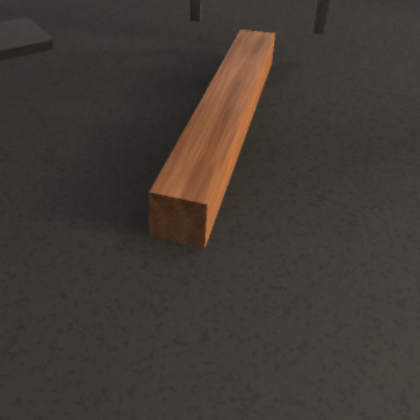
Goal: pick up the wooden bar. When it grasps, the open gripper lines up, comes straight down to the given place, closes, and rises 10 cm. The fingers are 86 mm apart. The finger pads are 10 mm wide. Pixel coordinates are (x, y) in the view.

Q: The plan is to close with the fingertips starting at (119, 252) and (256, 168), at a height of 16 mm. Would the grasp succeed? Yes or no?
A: No
